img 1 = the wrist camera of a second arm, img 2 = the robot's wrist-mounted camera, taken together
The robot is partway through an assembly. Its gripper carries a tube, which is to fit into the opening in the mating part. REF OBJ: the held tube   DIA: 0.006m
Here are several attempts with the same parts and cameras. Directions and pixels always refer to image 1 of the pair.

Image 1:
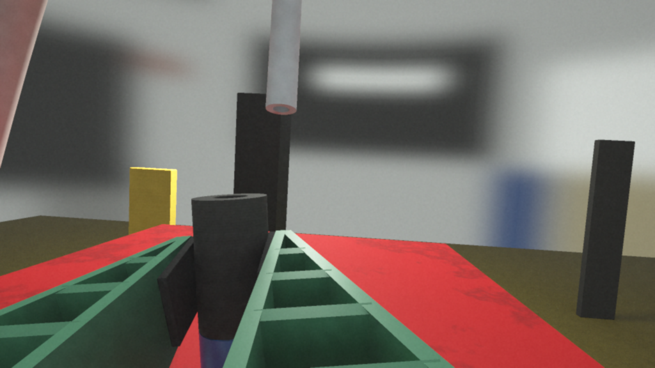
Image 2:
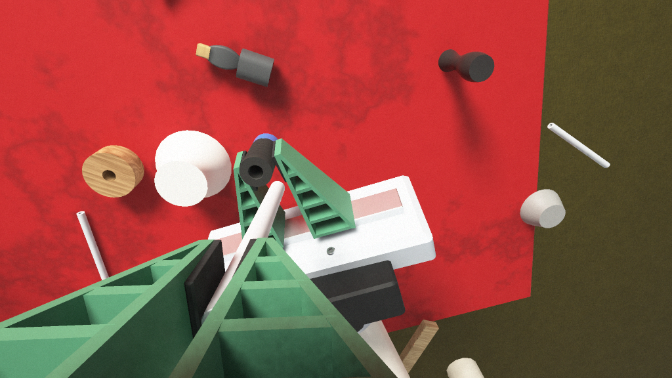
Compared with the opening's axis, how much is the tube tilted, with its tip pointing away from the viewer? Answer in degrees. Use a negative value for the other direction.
-9.3

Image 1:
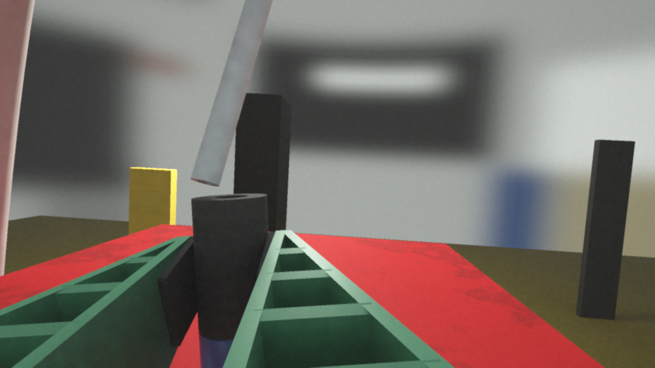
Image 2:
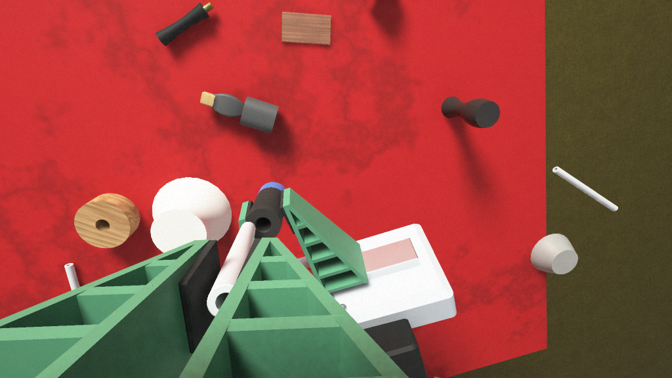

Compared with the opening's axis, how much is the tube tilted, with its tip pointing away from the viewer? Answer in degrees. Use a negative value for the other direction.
-9.5

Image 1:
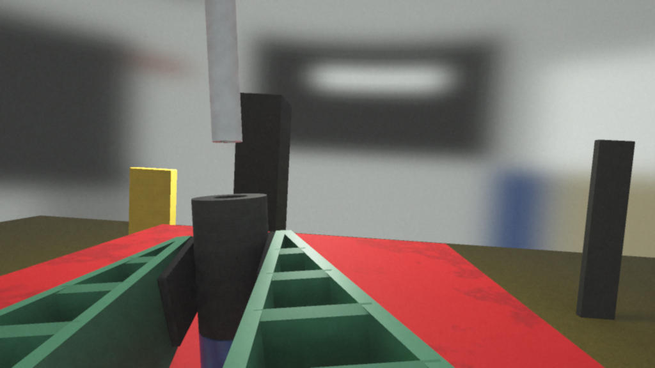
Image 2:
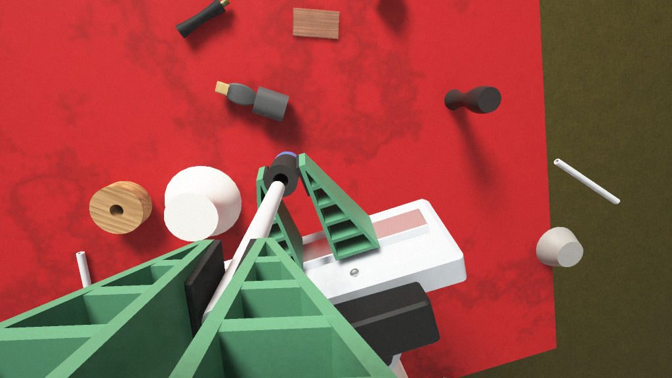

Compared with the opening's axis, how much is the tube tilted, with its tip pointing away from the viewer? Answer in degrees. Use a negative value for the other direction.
0.0
